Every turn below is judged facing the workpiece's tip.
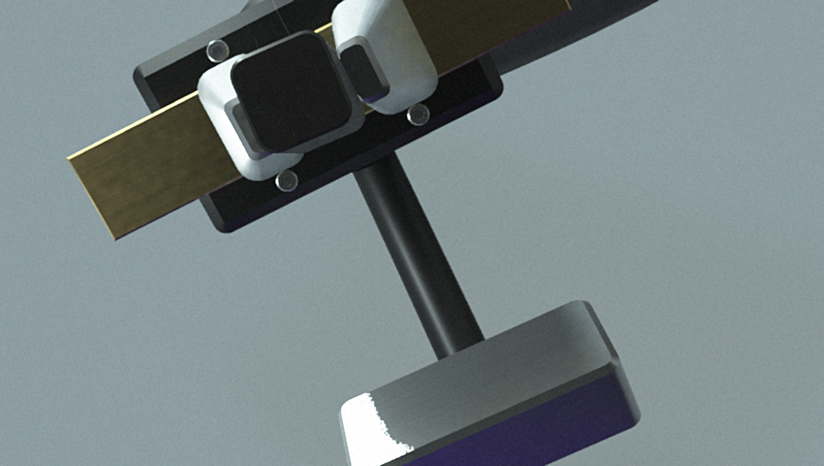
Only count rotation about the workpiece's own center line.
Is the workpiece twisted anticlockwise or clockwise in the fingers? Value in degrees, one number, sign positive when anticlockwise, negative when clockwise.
-4
